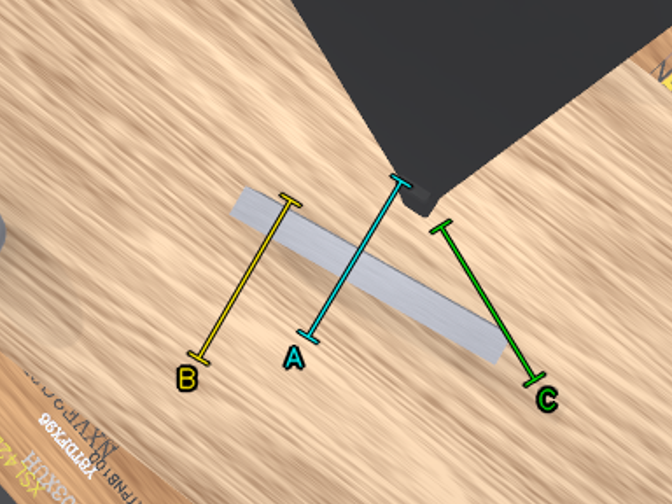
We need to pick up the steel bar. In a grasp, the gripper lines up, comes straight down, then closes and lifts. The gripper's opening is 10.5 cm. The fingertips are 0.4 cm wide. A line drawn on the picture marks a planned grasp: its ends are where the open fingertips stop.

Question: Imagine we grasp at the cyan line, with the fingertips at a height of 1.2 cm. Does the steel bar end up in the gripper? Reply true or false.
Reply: true
